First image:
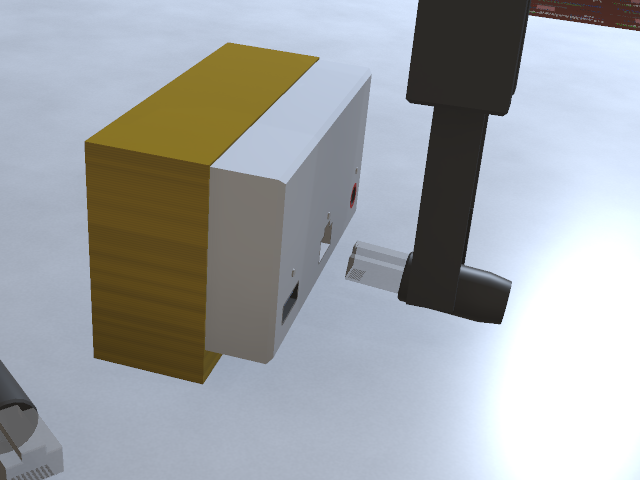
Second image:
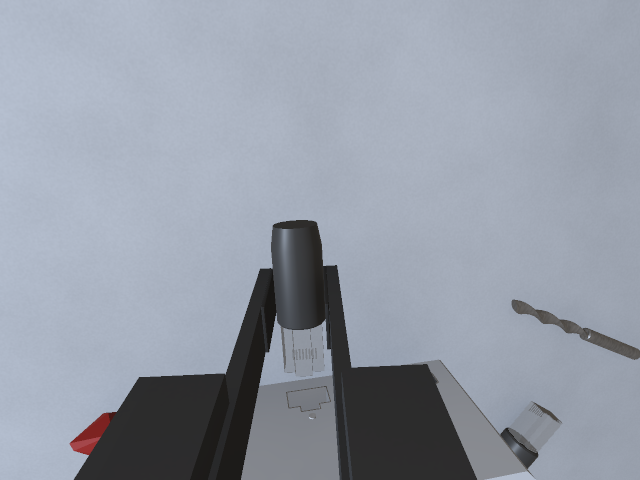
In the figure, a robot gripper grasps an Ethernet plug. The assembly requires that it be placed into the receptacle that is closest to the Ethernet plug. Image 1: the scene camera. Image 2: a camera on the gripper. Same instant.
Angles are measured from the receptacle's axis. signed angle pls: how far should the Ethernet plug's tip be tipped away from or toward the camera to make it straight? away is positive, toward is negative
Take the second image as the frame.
+4°
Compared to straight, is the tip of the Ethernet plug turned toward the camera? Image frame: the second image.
Yes
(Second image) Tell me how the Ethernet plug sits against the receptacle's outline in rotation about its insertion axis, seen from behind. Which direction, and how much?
Clockwise, 9 degrees
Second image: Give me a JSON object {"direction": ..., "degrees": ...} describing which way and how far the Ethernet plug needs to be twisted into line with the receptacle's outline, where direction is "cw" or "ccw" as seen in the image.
{"direction": "ccw", "degrees": 9}
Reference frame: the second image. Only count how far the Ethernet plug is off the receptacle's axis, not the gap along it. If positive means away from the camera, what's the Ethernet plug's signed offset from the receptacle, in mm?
+4.0 mm
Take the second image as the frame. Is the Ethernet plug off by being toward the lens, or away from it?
Away from the lens, 4.0 mm.
